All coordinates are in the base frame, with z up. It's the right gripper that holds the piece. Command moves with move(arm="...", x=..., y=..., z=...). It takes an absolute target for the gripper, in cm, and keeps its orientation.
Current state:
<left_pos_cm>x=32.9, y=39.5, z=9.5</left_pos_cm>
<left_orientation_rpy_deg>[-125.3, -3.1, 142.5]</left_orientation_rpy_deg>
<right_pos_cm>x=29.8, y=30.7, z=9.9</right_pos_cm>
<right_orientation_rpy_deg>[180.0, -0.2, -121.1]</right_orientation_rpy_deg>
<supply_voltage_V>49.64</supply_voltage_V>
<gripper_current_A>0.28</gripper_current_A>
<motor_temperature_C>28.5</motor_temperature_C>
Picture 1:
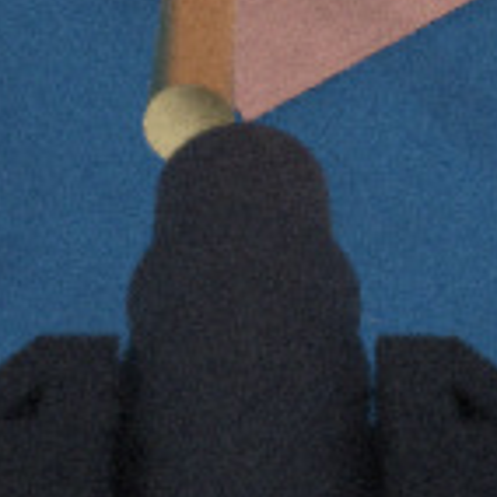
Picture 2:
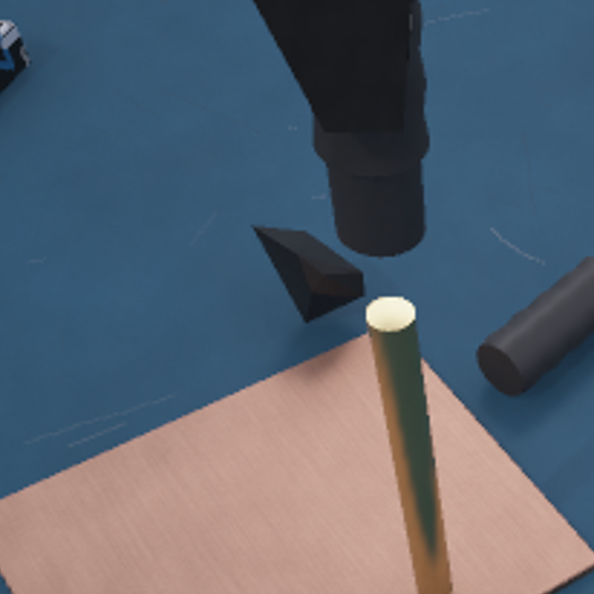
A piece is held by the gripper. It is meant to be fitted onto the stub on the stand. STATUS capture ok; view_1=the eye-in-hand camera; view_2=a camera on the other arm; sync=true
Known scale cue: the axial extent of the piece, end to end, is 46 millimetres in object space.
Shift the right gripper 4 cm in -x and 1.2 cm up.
move(arm="right", x=25.8, y=30.7, z=11.1)
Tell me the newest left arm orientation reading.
[-125.3, -3.1, 142.5]
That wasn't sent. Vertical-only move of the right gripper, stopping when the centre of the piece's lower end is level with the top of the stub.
move(arm="right", x=29.8, y=30.7, z=8.9)
